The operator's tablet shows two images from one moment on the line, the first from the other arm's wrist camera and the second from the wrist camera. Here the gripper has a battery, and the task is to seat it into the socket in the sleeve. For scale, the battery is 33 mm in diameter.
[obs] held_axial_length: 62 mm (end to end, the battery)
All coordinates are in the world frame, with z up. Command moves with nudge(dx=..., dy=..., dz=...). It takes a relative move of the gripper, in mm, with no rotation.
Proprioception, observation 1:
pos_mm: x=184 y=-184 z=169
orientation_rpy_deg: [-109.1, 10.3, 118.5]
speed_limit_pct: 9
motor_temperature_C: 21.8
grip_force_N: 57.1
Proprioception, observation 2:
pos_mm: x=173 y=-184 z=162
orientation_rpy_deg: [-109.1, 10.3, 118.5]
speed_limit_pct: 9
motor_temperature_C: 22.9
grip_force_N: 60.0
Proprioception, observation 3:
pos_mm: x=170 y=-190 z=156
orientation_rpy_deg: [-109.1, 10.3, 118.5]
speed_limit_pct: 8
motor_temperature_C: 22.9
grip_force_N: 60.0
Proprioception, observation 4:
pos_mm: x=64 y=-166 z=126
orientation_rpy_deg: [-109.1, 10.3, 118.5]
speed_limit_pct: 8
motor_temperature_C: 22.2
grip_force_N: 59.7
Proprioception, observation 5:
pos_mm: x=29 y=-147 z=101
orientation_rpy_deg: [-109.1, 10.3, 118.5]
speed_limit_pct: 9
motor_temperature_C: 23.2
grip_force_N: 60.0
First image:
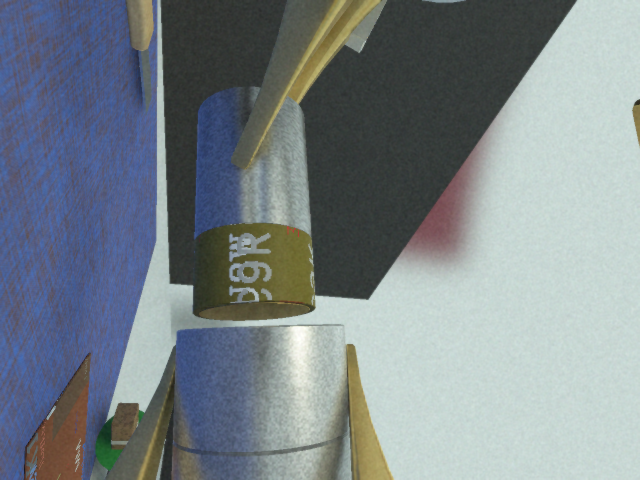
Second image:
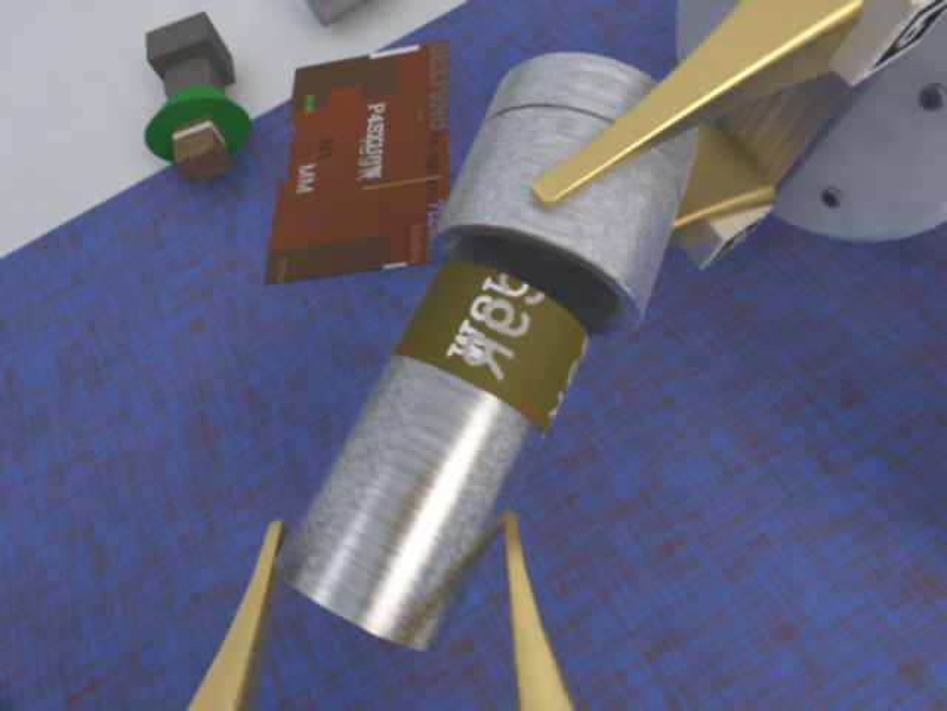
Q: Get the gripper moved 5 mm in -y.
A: nudge(dx=0, dy=-5, dz=0)
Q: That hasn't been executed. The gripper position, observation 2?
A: x=173 y=-184 z=162
